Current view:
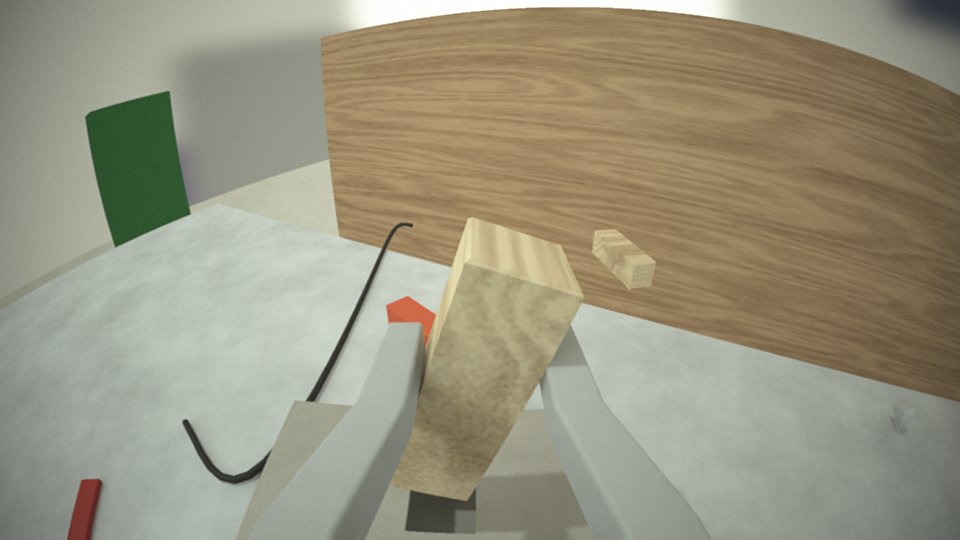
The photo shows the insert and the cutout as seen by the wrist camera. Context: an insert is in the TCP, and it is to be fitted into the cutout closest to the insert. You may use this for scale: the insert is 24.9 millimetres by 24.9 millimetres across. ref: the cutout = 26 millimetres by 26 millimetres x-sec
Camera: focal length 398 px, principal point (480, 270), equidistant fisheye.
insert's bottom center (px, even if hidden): (431, 464)
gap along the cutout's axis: 28 mm
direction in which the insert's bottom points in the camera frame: [-0.32, 0.85, 0.42]
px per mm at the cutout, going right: 2.6
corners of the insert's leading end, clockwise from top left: (401, 430), (465, 445), (463, 499), (391, 484)
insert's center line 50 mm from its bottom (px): (478, 356)
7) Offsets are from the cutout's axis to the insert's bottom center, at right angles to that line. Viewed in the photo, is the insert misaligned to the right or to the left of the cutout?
Left
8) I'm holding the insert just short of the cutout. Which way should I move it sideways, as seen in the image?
Right.
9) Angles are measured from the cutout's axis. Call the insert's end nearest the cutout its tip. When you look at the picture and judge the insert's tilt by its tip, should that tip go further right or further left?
The tip should go further right.
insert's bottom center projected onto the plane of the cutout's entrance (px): (437, 502)
